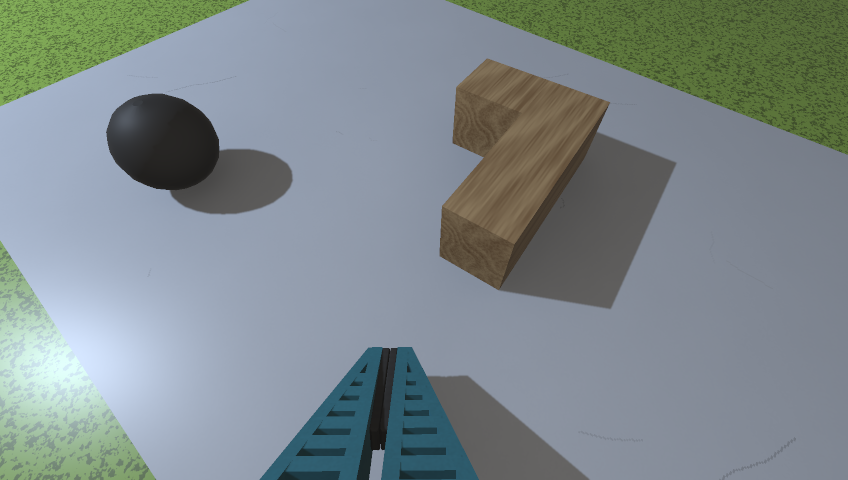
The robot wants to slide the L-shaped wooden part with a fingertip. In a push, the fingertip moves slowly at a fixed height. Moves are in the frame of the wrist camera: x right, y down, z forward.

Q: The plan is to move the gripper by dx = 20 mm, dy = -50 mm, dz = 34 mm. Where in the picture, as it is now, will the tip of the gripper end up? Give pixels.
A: (451, 197)

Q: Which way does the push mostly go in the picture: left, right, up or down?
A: up

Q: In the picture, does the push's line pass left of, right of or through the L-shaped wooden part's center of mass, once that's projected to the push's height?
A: Left of it

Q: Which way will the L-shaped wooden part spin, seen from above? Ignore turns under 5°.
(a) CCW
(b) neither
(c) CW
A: c

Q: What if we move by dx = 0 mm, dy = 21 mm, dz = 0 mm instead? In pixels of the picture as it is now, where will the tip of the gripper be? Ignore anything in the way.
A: (390, 427)

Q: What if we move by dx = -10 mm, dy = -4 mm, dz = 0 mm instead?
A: (356, 343)
